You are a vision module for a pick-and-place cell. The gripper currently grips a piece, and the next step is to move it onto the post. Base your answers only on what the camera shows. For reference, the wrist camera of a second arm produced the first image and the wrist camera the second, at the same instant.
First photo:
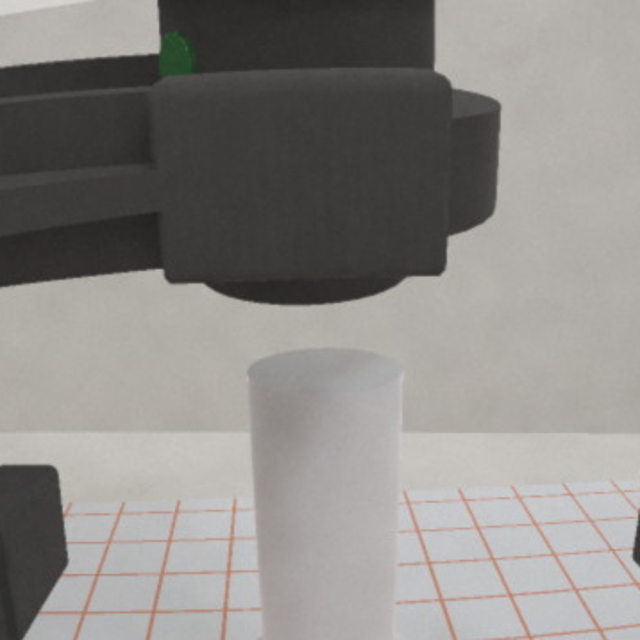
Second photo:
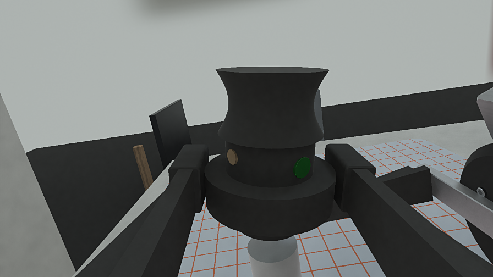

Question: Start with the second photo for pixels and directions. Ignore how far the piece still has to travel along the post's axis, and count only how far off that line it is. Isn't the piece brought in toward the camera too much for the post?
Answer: Yes
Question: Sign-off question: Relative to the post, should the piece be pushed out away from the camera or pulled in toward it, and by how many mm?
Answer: Out away from the camera, 2.5 mm
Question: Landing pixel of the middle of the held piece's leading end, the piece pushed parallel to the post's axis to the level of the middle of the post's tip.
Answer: (272, 248)
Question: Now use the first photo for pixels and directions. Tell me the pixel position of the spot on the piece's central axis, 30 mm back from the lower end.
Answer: (297, 48)
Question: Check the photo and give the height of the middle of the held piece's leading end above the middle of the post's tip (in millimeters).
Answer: 14.8 mm
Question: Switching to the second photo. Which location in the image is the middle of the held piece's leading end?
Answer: (267, 219)
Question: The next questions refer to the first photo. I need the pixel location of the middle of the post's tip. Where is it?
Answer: (324, 368)
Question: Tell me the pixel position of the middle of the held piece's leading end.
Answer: (304, 267)
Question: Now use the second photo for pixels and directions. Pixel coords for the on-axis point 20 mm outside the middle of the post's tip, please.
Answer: (265, 205)
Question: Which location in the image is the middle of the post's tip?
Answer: (271, 244)
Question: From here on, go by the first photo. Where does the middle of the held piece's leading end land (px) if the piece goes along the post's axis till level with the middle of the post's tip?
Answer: (307, 369)
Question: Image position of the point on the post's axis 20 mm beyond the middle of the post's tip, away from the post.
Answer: (322, 229)
